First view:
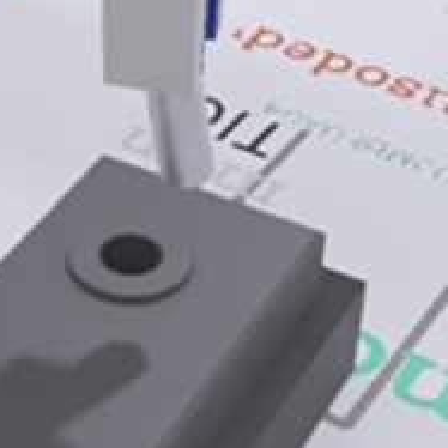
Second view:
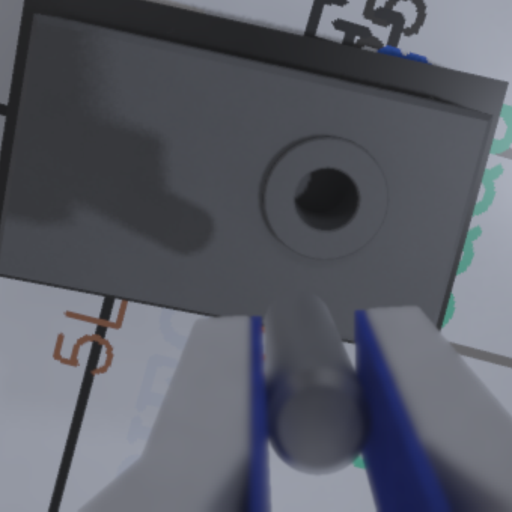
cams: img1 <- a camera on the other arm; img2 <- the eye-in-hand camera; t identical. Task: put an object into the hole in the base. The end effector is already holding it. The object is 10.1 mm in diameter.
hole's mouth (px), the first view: (130, 253)
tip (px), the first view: (188, 176)
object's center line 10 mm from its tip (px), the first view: (180, 130)
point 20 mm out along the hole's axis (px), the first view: (133, 171)
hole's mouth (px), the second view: (326, 200)
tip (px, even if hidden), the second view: (297, 321)
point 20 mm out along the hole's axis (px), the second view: (341, 230)
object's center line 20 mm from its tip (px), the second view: (306, 365)
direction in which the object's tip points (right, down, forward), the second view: [-0.02, 0.02, 1.00]
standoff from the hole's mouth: 27.1 mm
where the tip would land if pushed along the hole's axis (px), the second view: (287, 260)
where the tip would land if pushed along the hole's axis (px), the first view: (181, 291)
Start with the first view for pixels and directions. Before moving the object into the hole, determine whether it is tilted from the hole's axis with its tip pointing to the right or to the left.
right
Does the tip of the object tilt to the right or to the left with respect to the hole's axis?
right
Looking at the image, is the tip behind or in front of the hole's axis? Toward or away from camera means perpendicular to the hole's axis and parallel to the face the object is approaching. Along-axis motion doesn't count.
in front
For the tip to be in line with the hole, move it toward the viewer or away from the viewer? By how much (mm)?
10.2 mm away
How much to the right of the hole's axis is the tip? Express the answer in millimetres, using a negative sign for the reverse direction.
9.9
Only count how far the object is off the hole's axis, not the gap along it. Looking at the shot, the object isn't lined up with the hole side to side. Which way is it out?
Right
